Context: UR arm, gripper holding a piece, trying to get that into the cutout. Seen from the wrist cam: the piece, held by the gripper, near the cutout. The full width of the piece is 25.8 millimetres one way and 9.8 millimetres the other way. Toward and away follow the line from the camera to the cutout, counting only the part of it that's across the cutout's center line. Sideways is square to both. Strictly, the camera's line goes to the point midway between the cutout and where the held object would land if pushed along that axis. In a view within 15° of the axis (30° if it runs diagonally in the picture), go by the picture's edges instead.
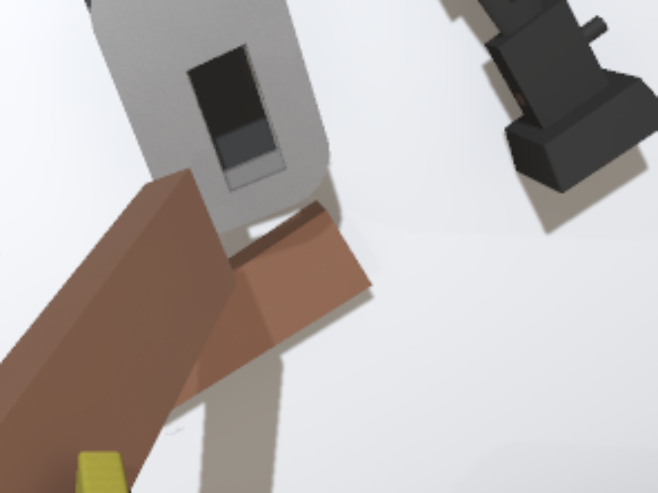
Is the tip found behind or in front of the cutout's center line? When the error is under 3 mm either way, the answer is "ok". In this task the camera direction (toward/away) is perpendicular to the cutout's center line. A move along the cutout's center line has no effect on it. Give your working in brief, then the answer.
Tip at (191, 233), cutout at (237, 121)
Gap along the axis ≈ 31.6 mm
Pushed straight in, it lands at (184, 186)
Its miss has a component of 45.5 px away from the viewer
Scale that way ≈ 4.33 px/mm
Offset = 45.5 / 4.33 = 10.5 mm
Answer: Behind

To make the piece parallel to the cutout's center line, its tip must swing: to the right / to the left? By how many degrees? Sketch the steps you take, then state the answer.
Tip at (191, 233)
50 mm back along its center line: (105, 366)
If it were straight, that would be at (208, 345)
The difference has a component of 106.7 px to the left
At about 6.41 px/mm, that's 106.7 / 6.41 = 16.6 mm
Its back end leans asin(16.6 / 50) = 19° that way, so its tip points to the right
Answer: 19° left
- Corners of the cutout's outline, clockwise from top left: (185, 71), (246, 43), (287, 169), (229, 192)
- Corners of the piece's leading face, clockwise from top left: (145, 183), (189, 167), (237, 281), (193, 293)
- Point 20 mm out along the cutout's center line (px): (247, 144)
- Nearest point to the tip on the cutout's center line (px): (253, 160)
